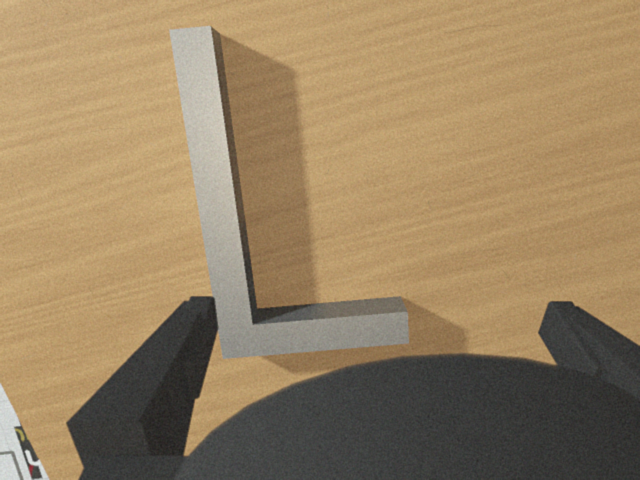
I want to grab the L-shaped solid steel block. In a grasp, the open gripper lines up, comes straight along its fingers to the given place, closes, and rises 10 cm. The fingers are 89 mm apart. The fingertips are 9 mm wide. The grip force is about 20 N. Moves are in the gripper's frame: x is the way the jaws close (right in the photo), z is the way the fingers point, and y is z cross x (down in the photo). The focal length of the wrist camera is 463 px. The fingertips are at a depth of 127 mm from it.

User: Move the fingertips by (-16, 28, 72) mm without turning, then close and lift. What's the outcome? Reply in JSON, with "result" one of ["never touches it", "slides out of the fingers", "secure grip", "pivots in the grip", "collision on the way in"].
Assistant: {"result": "collision on the way in"}
